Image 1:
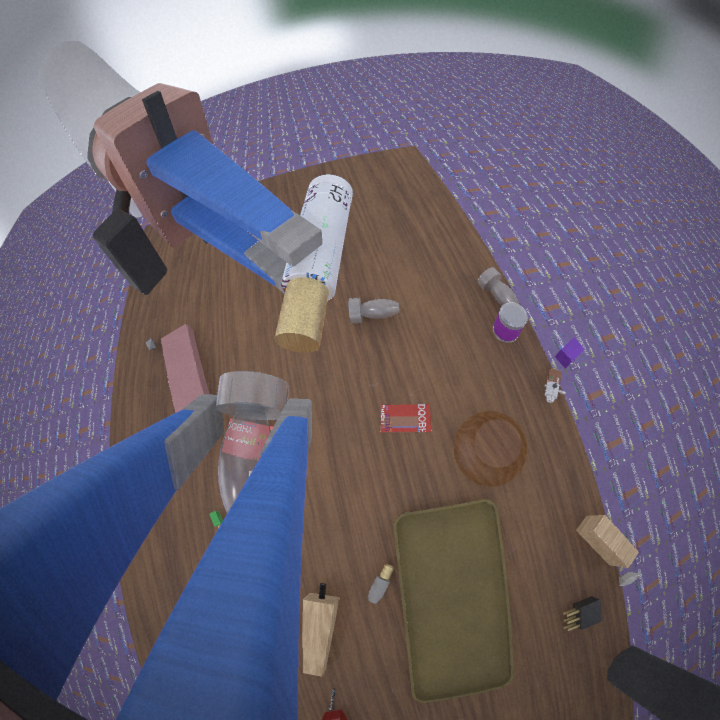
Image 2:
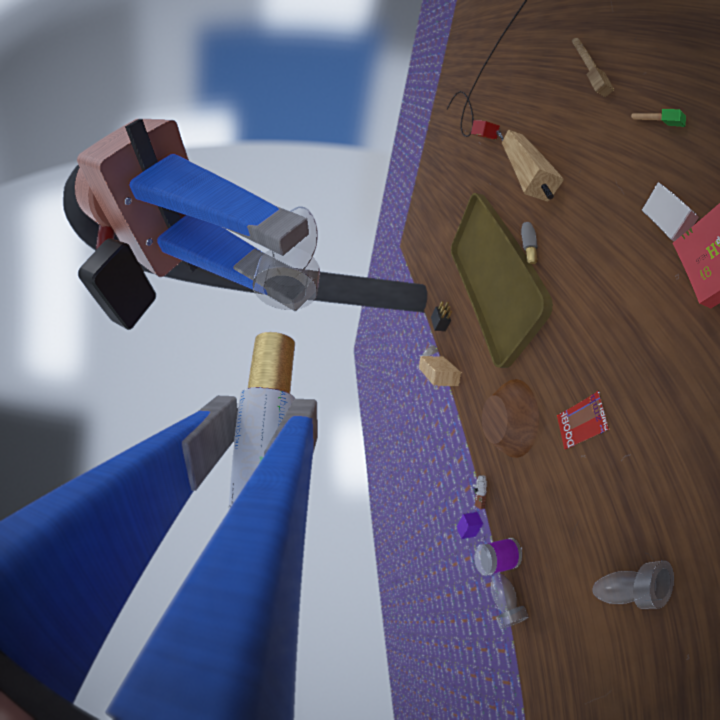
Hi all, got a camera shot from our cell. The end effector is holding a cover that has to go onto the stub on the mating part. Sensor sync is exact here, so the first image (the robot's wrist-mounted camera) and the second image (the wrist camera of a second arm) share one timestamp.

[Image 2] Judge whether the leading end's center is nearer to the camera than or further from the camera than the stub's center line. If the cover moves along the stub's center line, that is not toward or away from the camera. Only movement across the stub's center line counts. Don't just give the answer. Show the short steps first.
Image 2: leading end at (284, 290), stub at (275, 341)
Image 1: leading end at (254, 382), stub at (296, 343)
Let g be the gap along the axis, d the offset away from image 2's camera, and s the offset to the right in image 2
s ≈ 0.7 mm
In image 2 it looks 21.2 mm out along the axis: 0.9 g - 0.44 d = 21.2
In image 1 it looks -13.5 mm across the axis (right is positive): 0.89 d + 0.46 s = -13.5
Solving: g = 16.0 mm, d = -15.5 mm
Answer: nearer
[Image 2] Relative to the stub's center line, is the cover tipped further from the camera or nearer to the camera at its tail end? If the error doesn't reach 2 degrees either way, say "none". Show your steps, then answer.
Leading end at (284, 290)
50 mm back along its center line: (300, 216)
If it were straight, that would be at (299, 210)
The difference has a component of 6.2 px further from the camera
At about 1.46 px/mm, that's 6.2 / 1.46 = 4.2 mm
Its tail end leans asin(4.2 / 50) = 5° that way, so its leading end points nearer to the camera
Answer: further
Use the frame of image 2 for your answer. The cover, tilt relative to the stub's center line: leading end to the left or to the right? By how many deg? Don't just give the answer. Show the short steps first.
Leading end at (284, 290)
50 mm back along its center line: (300, 216)
If it were straight, that would be at (299, 210)
The difference has a component of 2.5 px to the right
At about 1.99 px/mm, that's 2.5 / 1.99 = 1.3 mm
Its tail end leans asin(1.3 / 50) = 1° that way, so its leading end points to the left
Answer: 1 degree left
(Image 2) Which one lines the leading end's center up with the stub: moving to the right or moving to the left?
left
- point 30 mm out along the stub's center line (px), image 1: (283, 421)
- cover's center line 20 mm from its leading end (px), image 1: (249, 434)
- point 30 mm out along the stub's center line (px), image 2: (283, 284)
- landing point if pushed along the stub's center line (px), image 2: (279, 324)
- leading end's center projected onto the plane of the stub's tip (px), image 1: (262, 344)
